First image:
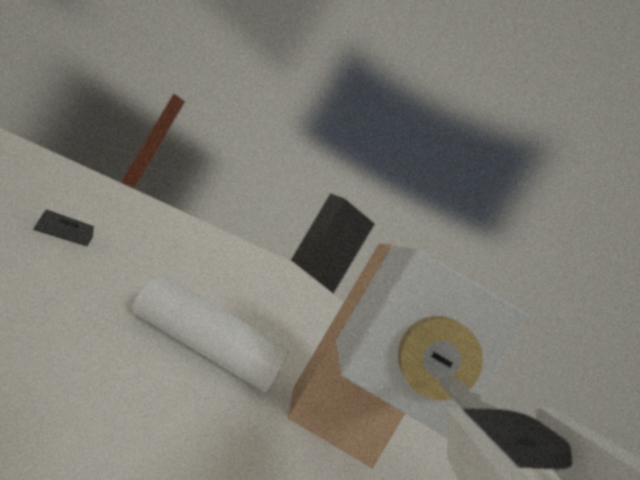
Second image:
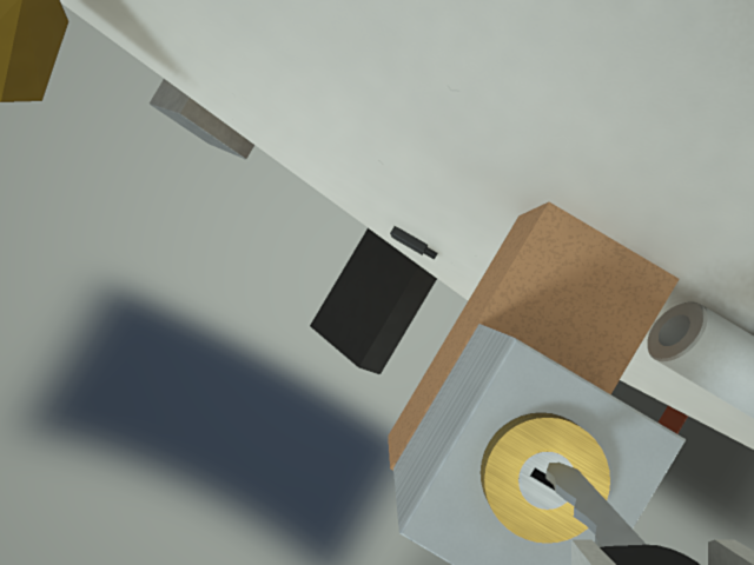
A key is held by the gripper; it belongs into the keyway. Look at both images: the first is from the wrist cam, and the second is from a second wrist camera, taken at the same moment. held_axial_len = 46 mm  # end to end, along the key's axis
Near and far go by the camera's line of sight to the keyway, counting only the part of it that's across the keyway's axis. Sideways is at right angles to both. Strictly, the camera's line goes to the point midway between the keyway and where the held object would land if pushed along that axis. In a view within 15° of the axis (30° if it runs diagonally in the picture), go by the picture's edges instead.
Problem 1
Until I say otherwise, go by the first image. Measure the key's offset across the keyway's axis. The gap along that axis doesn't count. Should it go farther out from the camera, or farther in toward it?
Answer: Farther in toward the camera, 3.8 mm.

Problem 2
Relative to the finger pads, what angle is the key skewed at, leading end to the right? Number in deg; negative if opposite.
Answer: 3

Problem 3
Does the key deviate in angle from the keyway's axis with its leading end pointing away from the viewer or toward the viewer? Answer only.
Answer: away

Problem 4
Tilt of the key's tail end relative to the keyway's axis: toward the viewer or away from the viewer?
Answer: toward

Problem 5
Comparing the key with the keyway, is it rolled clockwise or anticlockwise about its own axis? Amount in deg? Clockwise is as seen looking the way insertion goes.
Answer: anticlockwise, 31°

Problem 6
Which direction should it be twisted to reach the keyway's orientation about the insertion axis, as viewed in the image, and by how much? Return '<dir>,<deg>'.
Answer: clockwise,31

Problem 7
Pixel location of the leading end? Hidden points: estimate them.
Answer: [446, 379]

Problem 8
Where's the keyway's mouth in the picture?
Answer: [441, 359]

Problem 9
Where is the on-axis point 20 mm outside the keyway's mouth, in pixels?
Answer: [470, 388]

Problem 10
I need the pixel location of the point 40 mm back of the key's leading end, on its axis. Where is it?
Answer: [519, 444]

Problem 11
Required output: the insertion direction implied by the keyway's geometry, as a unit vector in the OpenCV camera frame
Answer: [0.00, 0.00, 1.00]

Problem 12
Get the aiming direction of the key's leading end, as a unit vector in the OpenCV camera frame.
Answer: [0.06, 0.14, 0.99]

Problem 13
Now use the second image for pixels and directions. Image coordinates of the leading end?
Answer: [554, 466]

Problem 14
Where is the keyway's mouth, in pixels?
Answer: [547, 480]

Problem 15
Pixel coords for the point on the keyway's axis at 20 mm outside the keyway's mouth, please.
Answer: [587, 527]

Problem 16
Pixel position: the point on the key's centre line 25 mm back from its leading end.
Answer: [620, 546]

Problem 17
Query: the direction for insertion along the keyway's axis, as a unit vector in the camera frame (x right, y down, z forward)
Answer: [0.00, 0.00, 1.00]

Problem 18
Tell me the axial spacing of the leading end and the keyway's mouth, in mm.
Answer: 4.0 mm

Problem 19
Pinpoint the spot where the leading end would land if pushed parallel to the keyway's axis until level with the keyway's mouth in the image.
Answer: [547, 459]

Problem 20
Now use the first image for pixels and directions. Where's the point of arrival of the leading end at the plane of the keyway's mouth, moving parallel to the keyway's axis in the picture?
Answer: [442, 373]

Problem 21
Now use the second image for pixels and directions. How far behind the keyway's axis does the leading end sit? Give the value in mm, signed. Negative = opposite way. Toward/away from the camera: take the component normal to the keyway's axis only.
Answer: -3.9

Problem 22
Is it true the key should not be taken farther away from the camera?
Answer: No
